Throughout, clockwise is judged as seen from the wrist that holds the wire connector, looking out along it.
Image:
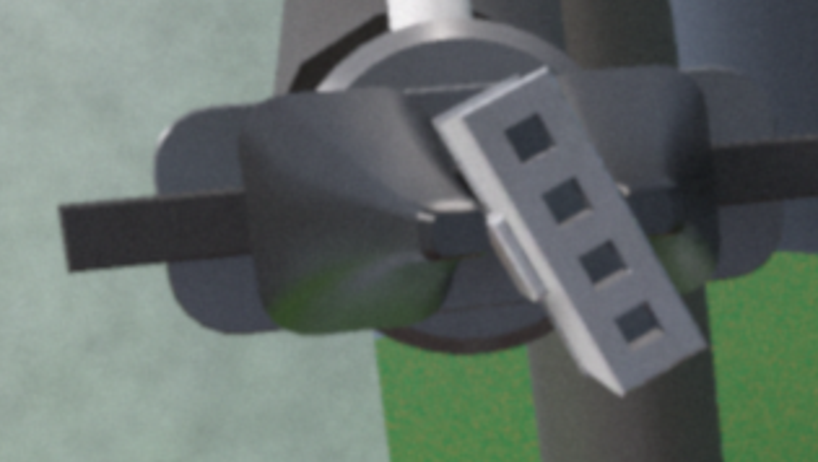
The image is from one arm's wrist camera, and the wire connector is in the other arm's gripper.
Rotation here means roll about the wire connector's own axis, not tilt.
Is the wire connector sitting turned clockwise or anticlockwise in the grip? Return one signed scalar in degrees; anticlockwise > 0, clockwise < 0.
-24
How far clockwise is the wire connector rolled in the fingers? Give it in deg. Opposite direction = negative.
24
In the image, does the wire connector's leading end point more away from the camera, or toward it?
toward
